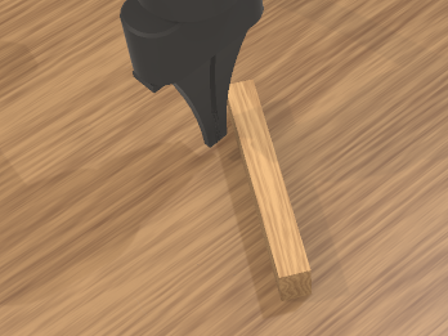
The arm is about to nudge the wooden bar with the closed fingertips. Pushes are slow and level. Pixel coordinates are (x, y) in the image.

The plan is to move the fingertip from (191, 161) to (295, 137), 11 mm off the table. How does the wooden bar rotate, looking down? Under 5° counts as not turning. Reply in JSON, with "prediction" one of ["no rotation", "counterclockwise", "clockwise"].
{"prediction": "clockwise"}
